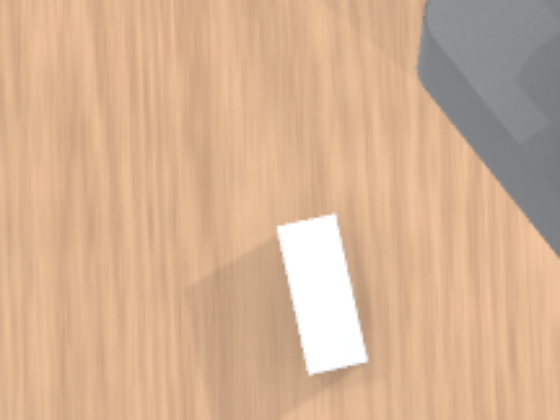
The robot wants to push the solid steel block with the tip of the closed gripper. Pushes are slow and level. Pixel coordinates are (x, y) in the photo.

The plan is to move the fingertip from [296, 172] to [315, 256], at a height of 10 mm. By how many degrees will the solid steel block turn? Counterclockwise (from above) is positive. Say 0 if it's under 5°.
0

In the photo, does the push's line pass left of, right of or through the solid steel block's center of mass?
Through it

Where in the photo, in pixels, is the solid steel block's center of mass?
[323, 295]

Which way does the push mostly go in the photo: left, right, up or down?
down
